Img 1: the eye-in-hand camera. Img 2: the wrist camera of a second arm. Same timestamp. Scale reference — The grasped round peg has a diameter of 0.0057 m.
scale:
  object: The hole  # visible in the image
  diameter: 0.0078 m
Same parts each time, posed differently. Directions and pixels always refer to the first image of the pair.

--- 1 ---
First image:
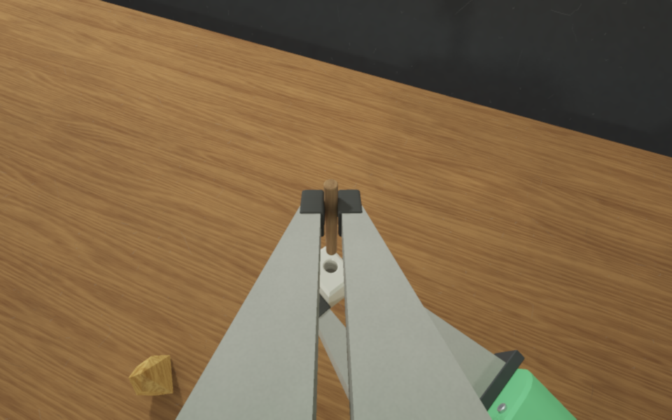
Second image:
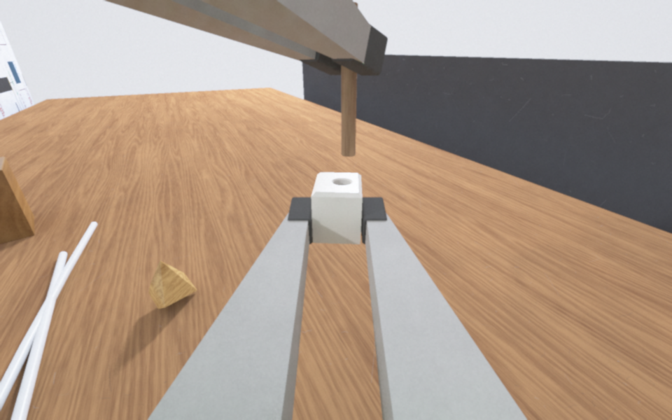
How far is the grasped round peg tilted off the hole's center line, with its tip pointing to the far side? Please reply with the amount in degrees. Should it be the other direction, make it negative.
-1
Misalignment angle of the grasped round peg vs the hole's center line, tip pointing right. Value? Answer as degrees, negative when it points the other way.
2
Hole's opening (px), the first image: [330, 266]

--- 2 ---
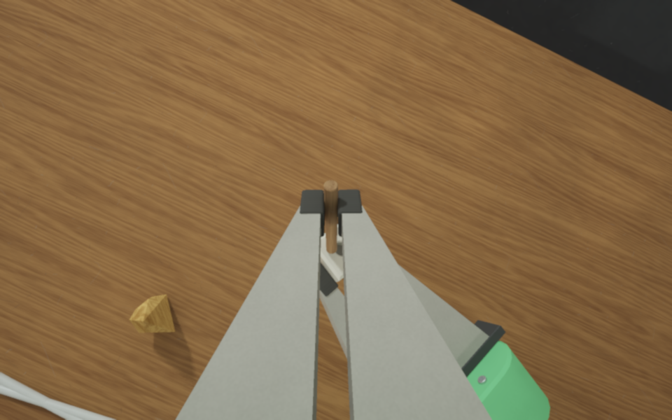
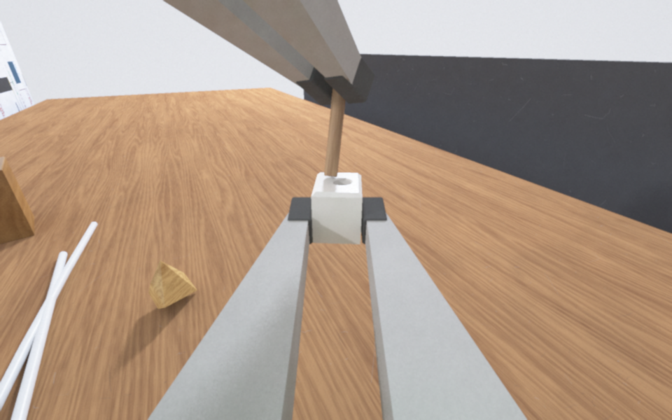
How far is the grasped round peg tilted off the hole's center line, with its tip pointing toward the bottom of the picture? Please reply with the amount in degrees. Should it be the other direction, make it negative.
19
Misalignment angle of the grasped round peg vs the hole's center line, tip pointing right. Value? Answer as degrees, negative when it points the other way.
8
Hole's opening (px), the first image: [341, 248]
